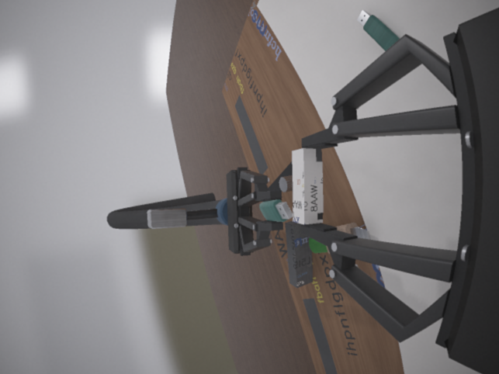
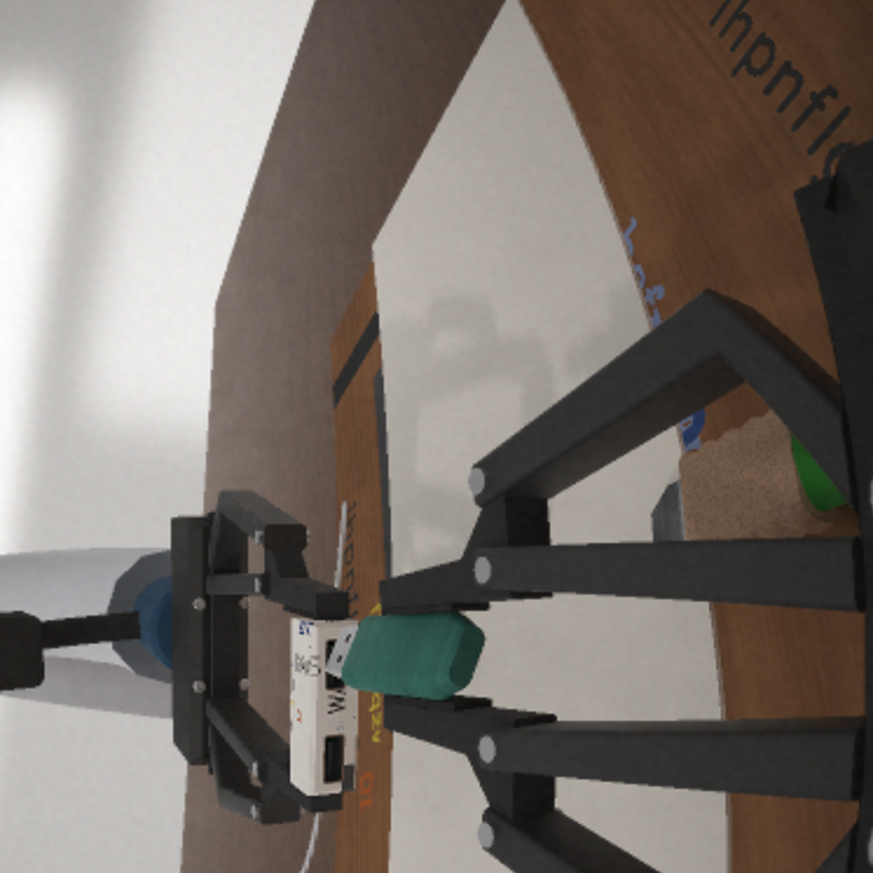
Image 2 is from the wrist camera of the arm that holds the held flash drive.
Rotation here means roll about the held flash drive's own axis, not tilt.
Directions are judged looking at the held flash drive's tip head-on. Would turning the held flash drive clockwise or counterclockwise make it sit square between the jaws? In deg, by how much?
Clockwise, 27 degrees
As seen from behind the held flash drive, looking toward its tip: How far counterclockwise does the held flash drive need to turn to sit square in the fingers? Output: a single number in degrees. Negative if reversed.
27
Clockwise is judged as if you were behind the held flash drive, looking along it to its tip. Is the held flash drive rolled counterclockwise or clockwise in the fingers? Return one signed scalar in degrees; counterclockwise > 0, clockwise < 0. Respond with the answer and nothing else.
-27
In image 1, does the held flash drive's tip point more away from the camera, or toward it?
Toward
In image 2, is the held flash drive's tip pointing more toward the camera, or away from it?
Away
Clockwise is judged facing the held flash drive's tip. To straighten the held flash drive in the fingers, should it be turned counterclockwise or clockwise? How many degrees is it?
Clockwise, 27 degrees
